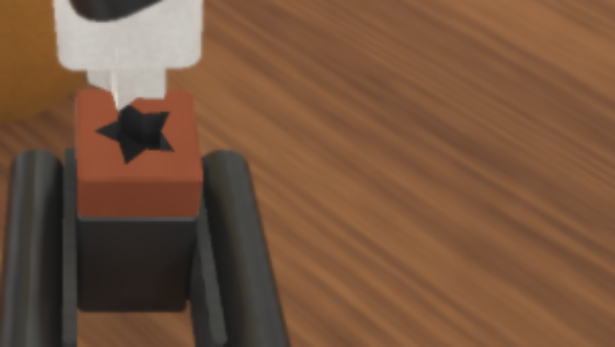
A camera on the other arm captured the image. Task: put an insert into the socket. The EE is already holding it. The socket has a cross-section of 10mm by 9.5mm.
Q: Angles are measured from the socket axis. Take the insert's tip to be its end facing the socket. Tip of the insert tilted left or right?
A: Right

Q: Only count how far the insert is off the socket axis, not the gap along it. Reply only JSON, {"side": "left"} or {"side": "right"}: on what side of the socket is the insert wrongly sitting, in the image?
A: {"side": "left"}

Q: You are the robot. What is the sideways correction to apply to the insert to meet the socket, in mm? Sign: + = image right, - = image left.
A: +1.1 mm

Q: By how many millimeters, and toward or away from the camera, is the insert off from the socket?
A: 9.4 mm toward the camera.

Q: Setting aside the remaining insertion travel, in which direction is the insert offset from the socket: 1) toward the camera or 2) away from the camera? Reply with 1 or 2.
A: 1
